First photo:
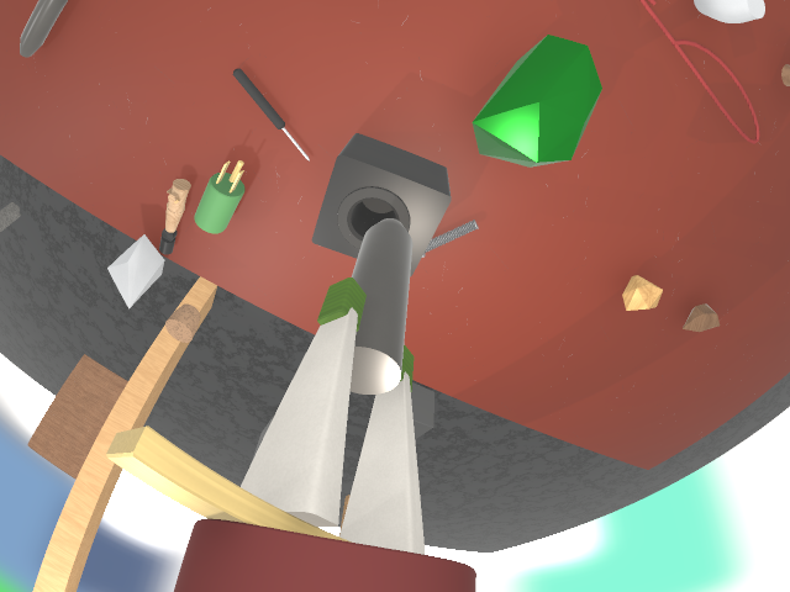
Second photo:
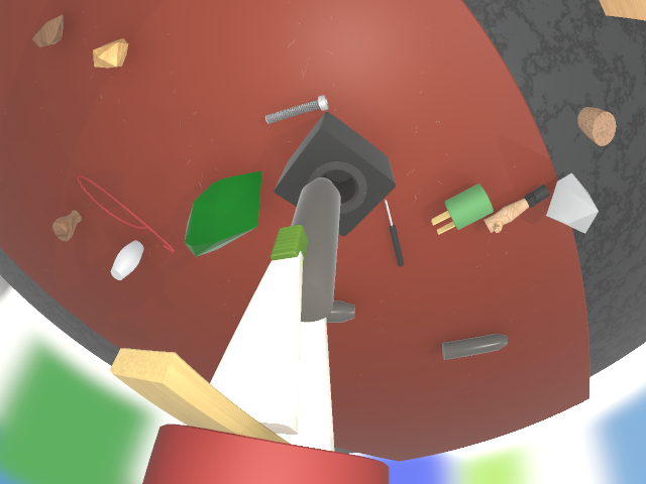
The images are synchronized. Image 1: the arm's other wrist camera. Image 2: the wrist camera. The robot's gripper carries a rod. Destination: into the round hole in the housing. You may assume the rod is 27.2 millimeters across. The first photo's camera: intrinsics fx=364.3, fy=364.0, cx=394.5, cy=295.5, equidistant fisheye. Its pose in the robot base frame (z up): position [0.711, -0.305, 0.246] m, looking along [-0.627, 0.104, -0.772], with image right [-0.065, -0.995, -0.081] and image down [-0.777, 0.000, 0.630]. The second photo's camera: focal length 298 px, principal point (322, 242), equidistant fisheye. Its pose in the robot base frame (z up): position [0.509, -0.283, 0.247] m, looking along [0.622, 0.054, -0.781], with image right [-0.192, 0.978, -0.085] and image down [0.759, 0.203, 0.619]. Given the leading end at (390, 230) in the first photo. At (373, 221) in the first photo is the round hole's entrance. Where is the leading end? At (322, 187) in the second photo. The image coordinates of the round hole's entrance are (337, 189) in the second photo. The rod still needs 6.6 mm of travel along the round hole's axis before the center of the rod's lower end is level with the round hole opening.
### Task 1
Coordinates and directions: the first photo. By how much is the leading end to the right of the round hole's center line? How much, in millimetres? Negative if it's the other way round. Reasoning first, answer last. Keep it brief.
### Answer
Leading end at (390, 230), round hole at (373, 221)
Gap along the axis ≈ 6.6 mm
Pushed straight in, it lands at (391, 224)
Its miss has a component of 18.8 px to the right
Scale that way ≈ 1.68 px/mm
Offset = 18.8 / 1.68 = 11.2 mm
Answer: 11.2
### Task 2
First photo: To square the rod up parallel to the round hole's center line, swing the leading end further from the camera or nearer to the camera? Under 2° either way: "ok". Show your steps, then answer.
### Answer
If it were straight, the rod would be seen about 29° from end-on
It's seen about 29° from end-on
Its back end leans 29 - 29 = 0°
Answer: ok
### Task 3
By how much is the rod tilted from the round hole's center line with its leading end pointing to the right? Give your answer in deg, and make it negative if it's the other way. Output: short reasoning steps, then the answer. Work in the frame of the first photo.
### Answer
Leading end at (390, 230)
50 mm back along its center line: (380, 281)
If it were straight, that would be at (380, 281)
The difference has a component of 0.5 px to the left
At about 2.13 px/mm, that's 0.5 / 2.13 = 0.2 mm
Its back end leans asin(0.2 / 50) = 0° that way
Answer: 0
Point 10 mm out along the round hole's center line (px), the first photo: (370, 229)
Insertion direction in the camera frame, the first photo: [0.08, -0.63, 0.77]
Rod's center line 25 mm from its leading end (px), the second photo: (319, 205)
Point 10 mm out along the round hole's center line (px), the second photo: (336, 195)
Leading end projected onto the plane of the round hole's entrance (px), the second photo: (323, 183)
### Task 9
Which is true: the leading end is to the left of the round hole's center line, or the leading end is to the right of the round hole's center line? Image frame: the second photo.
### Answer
Left
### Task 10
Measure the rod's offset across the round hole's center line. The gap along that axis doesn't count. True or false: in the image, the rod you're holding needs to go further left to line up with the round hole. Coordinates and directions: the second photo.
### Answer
False
